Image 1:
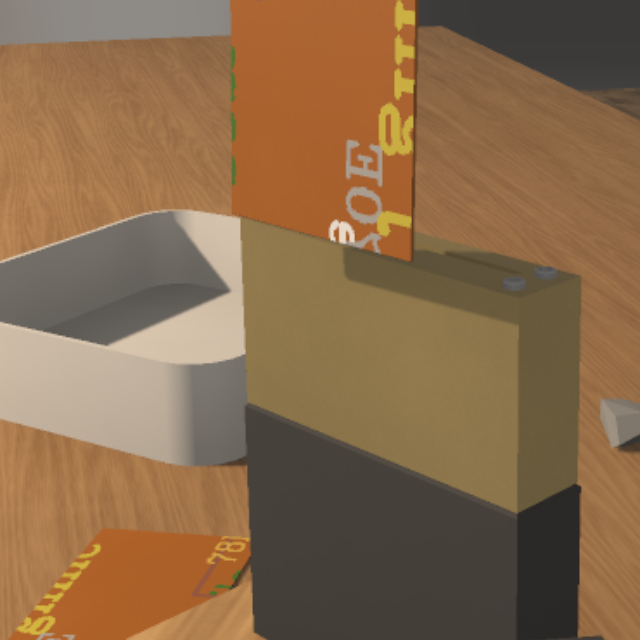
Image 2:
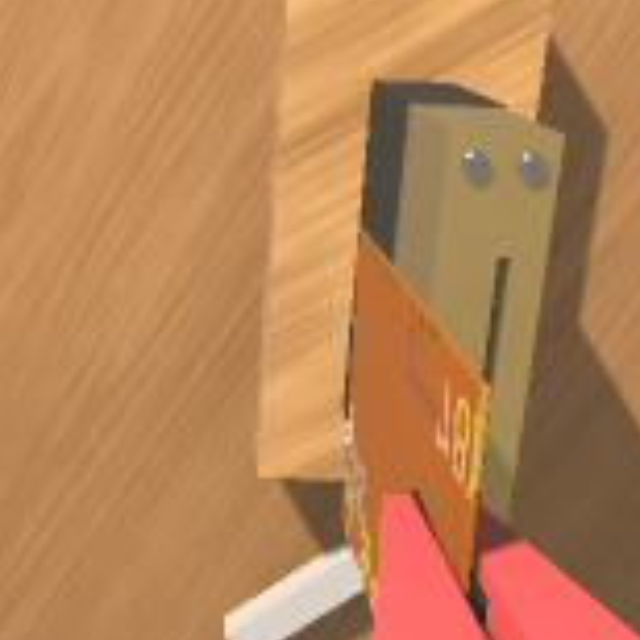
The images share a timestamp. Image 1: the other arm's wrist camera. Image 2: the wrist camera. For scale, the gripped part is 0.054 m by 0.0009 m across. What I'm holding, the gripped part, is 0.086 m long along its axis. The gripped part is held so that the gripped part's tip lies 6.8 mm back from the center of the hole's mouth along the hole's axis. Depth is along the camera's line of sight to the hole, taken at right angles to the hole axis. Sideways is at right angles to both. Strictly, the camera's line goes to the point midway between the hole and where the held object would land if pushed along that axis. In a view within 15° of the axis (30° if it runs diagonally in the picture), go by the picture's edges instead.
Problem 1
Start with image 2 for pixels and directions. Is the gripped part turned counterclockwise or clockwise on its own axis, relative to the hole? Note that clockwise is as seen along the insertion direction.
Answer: counterclockwise

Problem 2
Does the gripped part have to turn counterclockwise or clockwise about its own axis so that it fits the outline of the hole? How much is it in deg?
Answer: 2 degrees clockwise

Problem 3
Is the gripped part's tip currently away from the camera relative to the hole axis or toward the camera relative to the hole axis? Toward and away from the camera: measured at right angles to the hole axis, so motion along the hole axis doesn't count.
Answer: toward

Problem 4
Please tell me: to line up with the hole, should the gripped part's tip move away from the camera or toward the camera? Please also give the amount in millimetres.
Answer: 18 mm away

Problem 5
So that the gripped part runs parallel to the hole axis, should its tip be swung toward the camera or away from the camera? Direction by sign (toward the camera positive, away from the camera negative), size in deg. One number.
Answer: -1

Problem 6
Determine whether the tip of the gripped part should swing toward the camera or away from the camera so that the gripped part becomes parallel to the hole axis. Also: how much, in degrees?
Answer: 1 degree away

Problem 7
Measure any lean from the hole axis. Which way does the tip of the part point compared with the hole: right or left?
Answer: Left

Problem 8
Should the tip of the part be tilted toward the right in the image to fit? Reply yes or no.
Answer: yes
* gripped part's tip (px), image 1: [318, 236]
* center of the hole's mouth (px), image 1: [424, 247]
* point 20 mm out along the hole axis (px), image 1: [424, 158]
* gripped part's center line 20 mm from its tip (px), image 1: [318, 142]
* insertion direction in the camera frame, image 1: [-0.01, 0.97, 0.24]
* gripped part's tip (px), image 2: [352, 381]
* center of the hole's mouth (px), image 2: [484, 405]
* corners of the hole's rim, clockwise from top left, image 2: [497, 258], [510, 259], [471, 539], [460, 539]
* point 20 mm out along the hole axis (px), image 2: [508, 444]
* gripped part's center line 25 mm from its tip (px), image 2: [375, 430]
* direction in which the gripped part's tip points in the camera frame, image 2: [-0.02, -0.37, 0.93]
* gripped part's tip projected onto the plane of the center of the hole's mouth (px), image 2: [348, 370]
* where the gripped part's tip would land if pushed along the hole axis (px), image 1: [318, 267]

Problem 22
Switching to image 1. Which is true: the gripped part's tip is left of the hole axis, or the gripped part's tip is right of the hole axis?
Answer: left

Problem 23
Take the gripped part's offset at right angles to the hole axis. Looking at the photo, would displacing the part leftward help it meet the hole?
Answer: No

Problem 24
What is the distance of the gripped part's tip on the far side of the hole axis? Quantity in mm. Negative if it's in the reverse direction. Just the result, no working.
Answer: -13

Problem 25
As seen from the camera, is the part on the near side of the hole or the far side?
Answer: near
